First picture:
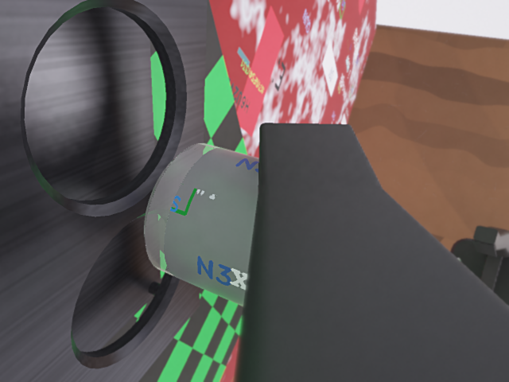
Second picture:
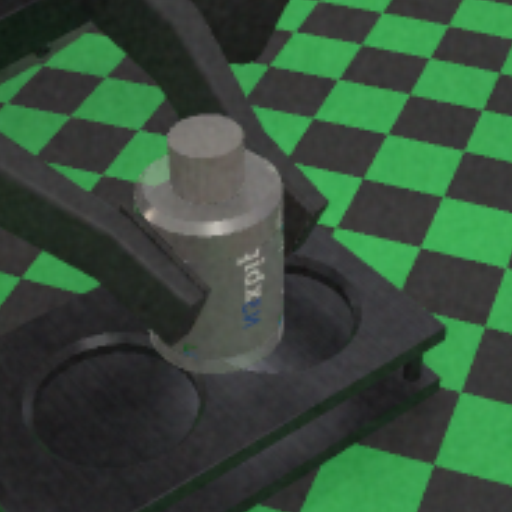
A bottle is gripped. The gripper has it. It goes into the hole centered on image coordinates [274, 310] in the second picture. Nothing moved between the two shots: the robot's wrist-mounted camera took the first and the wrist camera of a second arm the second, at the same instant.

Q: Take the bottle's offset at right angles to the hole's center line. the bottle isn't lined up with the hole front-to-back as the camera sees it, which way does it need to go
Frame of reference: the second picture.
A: back, away from the camera

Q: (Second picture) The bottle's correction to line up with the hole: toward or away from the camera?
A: Away

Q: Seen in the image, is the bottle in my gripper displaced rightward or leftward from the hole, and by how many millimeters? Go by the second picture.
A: Leftward, 14.4 mm

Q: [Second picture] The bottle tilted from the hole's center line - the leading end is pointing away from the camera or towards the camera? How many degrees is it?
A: 0°

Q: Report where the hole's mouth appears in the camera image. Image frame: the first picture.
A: (125, 115)

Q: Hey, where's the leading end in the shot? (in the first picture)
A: (182, 205)

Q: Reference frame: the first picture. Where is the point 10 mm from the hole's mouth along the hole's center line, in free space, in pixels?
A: (164, 125)

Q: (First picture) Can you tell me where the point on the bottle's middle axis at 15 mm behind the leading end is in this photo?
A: (236, 224)

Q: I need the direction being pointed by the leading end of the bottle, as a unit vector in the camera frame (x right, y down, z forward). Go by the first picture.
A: [-0.90, -0.27, 0.33]

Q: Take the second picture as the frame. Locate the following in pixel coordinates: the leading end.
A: (216, 331)

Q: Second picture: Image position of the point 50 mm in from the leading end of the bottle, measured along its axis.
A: (206, 163)

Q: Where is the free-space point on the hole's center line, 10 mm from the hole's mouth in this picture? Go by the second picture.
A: (273, 281)

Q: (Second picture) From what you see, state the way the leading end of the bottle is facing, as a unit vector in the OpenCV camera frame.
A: [-0.05, 0.70, 0.71]

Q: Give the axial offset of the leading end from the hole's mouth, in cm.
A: 1.03 cm

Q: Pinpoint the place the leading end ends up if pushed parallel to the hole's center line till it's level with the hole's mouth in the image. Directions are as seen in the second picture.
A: (218, 360)

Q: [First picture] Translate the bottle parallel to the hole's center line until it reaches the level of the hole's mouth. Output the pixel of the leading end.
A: (149, 193)

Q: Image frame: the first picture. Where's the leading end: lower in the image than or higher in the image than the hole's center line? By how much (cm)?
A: Lower, 1.56 cm

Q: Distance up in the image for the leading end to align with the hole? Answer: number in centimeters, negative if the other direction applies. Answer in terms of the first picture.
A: 1.56
